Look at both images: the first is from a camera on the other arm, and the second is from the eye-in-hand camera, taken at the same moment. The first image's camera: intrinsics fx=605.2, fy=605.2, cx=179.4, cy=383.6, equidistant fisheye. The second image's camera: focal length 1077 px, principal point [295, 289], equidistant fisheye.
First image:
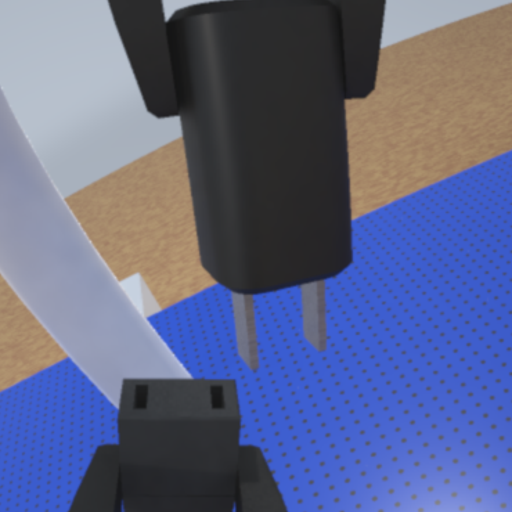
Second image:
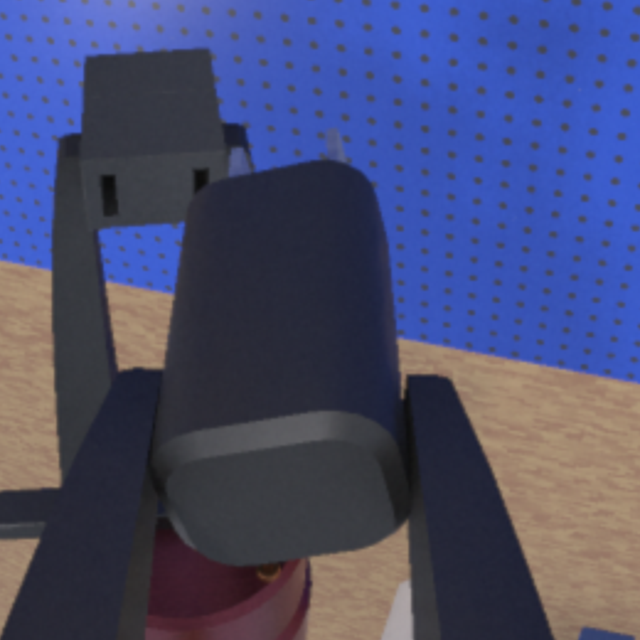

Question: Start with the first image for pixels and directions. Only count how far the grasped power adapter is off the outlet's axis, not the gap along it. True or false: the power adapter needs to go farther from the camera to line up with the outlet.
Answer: False
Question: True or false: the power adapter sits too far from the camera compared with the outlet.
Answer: True
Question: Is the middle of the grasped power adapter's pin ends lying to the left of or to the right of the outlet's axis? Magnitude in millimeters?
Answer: Right, 17 mm
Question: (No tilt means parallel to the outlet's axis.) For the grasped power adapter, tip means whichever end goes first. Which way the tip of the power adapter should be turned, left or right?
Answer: It should be turned to the left.
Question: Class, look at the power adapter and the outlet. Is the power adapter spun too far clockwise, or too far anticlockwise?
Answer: anticlockwise
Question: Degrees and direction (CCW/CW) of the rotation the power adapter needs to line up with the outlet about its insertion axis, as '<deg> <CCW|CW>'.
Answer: 15.4 CW
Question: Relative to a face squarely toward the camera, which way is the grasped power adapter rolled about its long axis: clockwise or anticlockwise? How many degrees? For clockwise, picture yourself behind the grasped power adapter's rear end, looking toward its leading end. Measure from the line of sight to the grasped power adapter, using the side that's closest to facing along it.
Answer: Anticlockwise, 21.8 degrees
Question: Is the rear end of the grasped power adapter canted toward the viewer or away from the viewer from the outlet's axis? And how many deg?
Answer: Away, 0.3 degrees
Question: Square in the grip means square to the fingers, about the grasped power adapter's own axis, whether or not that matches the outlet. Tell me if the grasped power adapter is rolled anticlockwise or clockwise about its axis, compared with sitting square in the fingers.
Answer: Anticlockwise
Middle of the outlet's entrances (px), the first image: [179, 396]
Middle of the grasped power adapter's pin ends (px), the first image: [282, 353]
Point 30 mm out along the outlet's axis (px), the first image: [180, 222]
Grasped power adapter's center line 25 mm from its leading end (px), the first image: [271, 215]
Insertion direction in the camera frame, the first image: [-0.01, 0.84, 0.55]
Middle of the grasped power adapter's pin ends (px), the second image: [290, 156]
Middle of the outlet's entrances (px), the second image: [155, 192]
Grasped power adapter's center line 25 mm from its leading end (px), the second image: [287, 275]
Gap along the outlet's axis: 4 mm
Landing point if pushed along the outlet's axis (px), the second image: [285, 139]
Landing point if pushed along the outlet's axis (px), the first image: [280, 373]
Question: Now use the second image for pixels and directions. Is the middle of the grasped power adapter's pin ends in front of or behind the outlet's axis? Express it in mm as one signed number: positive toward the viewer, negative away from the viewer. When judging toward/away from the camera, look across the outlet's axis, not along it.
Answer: +5
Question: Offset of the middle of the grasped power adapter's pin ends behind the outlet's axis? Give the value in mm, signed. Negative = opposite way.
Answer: -5
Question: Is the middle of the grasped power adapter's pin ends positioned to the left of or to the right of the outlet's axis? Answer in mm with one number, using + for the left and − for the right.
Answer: -19
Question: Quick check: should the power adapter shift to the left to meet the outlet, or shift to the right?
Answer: It should shift to the left.
